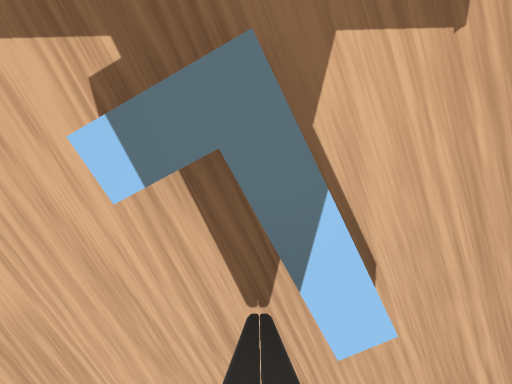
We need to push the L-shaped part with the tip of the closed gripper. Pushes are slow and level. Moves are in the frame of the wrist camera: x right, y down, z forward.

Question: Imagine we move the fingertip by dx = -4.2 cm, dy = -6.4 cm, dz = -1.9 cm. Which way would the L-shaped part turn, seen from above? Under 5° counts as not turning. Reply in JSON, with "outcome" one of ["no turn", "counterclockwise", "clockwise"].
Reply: {"outcome": "clockwise"}
